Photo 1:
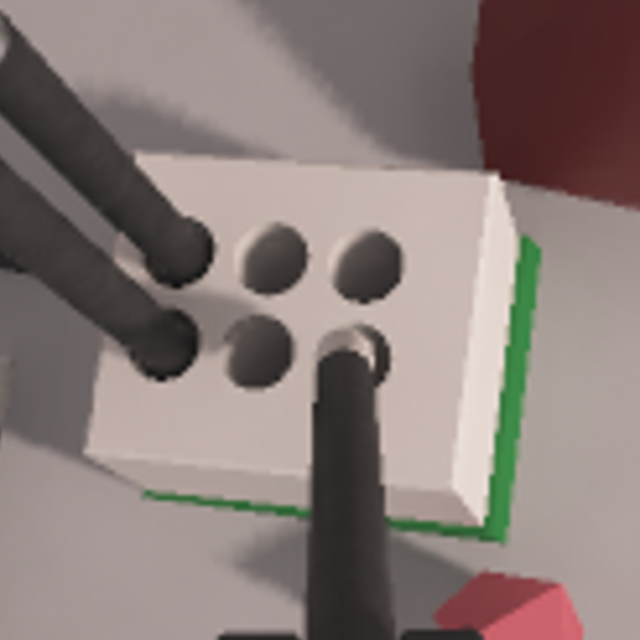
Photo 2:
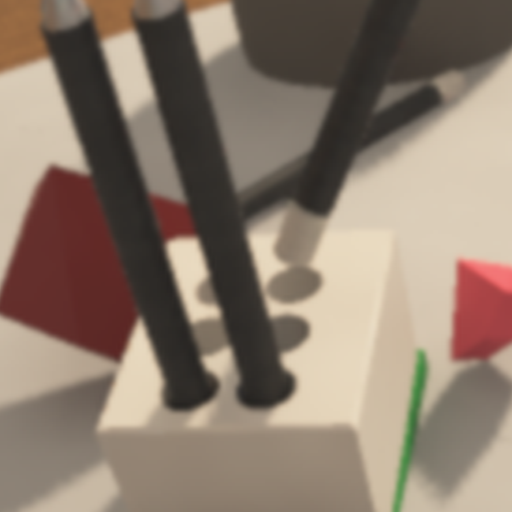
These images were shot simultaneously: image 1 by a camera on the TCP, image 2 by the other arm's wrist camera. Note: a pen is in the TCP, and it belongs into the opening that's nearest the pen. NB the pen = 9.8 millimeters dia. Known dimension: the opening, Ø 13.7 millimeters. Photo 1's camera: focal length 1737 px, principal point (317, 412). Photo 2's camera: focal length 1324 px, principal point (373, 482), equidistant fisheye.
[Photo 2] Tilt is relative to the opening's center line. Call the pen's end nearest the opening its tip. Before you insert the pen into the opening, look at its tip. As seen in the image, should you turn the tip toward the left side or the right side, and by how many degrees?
The right side, 31 degrees

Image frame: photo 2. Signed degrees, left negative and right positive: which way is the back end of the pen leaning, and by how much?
+31°

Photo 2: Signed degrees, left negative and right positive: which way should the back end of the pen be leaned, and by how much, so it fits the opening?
-31°

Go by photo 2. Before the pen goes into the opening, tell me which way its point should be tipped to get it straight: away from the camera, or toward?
Away

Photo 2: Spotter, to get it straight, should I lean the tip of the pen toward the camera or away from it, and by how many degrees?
Away from the camera, 5°

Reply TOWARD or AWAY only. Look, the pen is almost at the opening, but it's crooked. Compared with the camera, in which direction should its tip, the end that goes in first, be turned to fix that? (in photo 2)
AWAY
